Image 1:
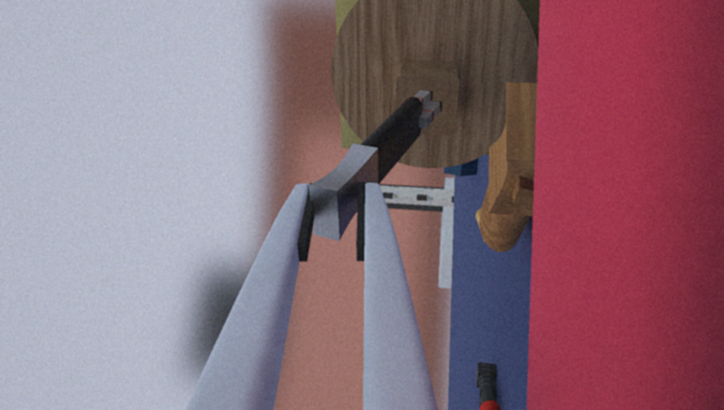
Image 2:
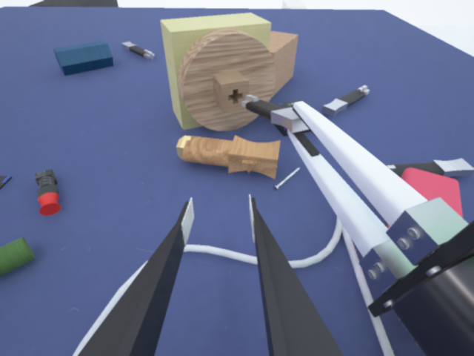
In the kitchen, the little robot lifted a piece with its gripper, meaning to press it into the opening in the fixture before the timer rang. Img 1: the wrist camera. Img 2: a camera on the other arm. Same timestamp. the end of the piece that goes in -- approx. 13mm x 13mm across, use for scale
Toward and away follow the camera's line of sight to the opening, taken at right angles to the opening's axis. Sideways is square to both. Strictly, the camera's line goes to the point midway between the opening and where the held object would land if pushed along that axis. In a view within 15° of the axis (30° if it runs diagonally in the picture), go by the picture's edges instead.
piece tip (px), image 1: (426, 103)
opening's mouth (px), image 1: (426, 106)
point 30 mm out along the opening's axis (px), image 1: (423, 133)
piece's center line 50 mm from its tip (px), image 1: (379, 154)
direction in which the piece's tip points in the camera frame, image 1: [0.41, -0.50, 0.76]
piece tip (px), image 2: (247, 101)
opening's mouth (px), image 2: (235, 96)
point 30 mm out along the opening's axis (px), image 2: (248, 111)
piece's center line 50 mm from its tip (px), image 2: (273, 112)
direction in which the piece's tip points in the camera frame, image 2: [-0.36, -0.37, 0.86]
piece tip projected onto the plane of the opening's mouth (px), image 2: (241, 96)
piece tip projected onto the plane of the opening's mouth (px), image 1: (427, 93)
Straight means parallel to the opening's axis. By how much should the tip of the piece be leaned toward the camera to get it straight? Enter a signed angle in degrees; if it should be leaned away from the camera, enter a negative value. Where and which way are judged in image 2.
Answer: 13°
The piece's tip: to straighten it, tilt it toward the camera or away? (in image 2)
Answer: Toward, by 13°.
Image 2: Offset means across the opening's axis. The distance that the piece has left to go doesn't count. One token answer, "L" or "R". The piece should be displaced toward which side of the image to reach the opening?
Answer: L
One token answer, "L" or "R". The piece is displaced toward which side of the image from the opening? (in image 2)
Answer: R
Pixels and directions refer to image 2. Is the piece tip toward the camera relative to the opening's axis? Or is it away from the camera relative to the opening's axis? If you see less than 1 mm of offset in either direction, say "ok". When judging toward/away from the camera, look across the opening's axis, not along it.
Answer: away
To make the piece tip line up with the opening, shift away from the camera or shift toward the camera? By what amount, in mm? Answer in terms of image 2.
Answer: toward, 4 mm
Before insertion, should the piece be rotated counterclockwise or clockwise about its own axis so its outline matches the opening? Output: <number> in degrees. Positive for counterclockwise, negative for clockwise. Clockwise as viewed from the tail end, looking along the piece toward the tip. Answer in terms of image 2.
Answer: 0
